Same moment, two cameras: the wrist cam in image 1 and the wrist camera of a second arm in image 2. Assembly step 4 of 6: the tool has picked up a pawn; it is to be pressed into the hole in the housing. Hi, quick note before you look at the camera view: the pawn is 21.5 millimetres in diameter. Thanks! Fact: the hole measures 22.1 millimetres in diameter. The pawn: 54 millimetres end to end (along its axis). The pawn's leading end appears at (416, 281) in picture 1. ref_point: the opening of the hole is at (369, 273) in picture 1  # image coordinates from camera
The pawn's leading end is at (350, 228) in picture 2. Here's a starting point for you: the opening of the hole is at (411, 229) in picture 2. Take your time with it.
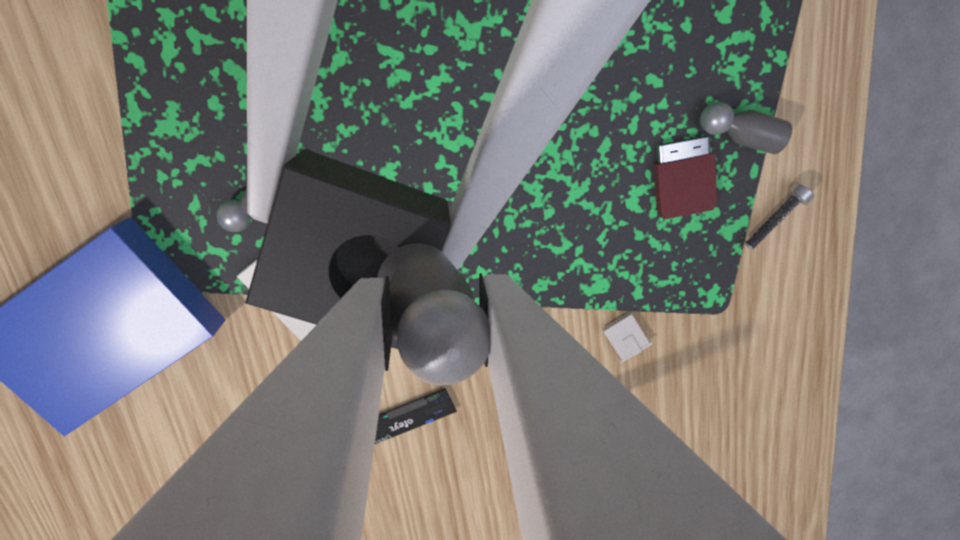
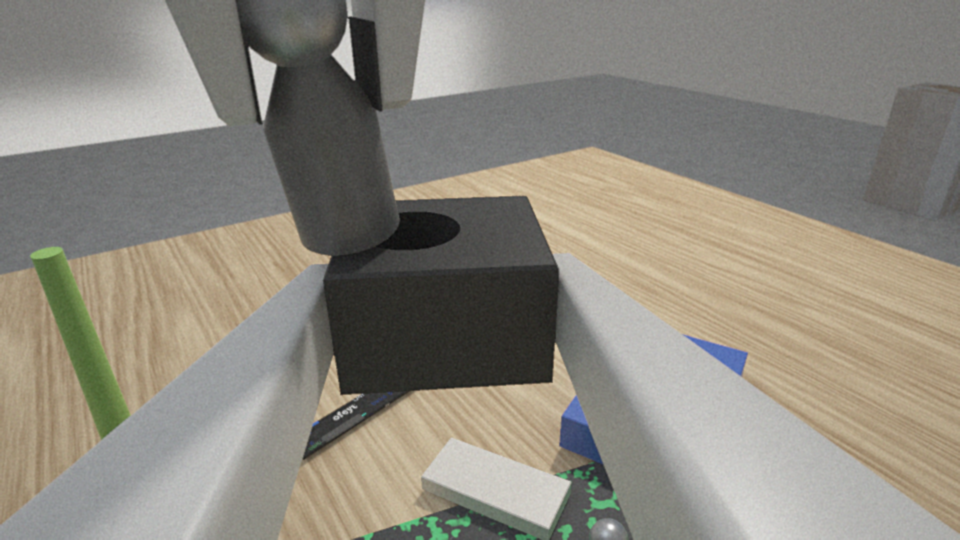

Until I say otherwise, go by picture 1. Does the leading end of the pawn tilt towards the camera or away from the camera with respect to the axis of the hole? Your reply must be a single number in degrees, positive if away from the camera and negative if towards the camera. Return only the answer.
+7
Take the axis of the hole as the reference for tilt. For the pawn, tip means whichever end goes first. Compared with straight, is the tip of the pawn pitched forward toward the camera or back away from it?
The tip is pitched back away from the camera.
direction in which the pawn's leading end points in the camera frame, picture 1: [-0.23, -0.24, 0.94]
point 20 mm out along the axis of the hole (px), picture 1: (361, 301)
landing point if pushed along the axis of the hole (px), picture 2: (351, 237)
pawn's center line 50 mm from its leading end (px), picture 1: (449, 347)
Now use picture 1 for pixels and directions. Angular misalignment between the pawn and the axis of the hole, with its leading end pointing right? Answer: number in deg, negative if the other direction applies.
-7
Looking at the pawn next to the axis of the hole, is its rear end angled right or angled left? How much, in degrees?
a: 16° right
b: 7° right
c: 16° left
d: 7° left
b
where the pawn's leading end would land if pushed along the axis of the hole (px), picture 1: (416, 278)
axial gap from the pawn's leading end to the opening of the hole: 2.0 mm
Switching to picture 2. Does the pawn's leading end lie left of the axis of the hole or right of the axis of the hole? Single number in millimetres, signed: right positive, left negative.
-13.1
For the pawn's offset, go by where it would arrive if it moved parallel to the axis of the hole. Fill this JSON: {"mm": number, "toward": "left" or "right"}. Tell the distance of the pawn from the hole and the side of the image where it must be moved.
{"mm": 13.1, "toward": "right"}
